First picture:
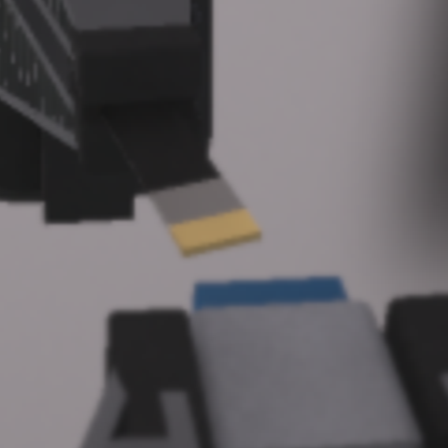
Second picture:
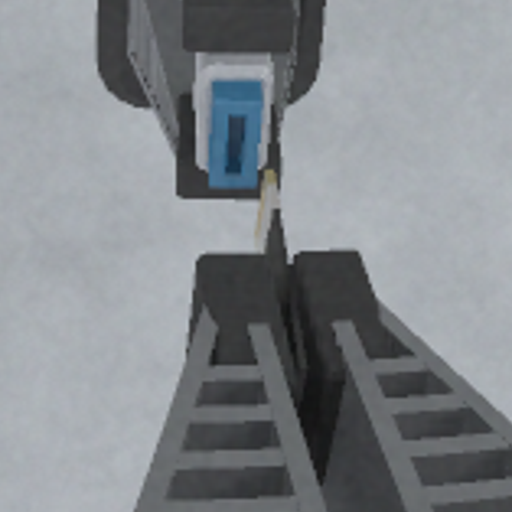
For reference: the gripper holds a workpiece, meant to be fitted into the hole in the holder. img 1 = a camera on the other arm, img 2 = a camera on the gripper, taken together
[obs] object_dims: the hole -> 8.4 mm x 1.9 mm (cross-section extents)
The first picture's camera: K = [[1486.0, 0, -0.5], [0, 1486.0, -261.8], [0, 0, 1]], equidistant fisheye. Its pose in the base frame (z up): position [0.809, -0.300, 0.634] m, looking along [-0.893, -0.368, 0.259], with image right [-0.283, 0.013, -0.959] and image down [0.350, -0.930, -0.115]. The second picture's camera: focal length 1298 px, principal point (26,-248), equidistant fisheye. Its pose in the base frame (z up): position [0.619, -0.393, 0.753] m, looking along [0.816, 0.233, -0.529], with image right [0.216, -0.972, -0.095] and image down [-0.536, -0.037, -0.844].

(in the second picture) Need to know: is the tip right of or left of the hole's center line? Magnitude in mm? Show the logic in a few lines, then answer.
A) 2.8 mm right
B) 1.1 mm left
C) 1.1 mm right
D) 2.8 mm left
Tip at (264,201), hole at (235,146)
Gap along the axis ≈ 13.0 mm
Pushed straight in, it lands at (258,136)
Its miss has a component of 24.2 px right
Scale that way ≈ 8.72 px/mm
Offset = 24.2 / 8.72 = 2.8 mm
Final answer: A
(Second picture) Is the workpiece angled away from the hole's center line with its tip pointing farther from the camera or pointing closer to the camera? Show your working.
Tip at (264,201)
30 mm back along its center line: (285,341)
If it were straight, that would be at (279,397)
The difference has a component of 50.8 px closer to the camera
At about 8.23 px/mm, that's 50.8 / 8.23 = 6.2 mm
Its rear end leans asin(6.2 / 30) = 12° that way, so its tip points farther from the camera
Final answer: farther
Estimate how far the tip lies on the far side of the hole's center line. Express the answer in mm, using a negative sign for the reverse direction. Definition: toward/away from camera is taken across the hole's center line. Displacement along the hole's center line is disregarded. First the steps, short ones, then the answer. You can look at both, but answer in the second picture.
The second picture: tip at (264,201), hole at (235,146)
The first picture: tip at (222,244), hole at (264,304)
Let g be the gap along the axis, d the offset away from the second picture's camera, and s the offset to the right in the second picture
s ≈ 2.8 mm
In the second picture it looks 6.1 mm out along the axis: 0.55 g + 0.84 d - 0.01 s = 6.1
In the first picture it looks 6.3 mm out along the axis: 0.61 g - 0.32 d - 0.72 s = 6.3
Solving: g = 13.0 mm, d = -1.2 mm
Final answer: -1.2
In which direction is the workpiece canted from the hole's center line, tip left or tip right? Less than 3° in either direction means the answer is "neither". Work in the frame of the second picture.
neither
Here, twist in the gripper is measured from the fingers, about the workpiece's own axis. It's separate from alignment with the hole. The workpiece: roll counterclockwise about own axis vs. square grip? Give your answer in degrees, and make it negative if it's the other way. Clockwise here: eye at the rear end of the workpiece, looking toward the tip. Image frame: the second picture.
-4
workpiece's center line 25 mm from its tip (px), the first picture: (141,116)
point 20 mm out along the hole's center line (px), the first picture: (230,180)
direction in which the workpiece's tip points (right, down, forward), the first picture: [0.21, 0.24, -0.95]
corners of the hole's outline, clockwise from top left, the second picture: (229,116), (245,116), (241,176), (225,176)
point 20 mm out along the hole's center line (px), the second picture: (241,252)
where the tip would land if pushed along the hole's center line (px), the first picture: (244,330)
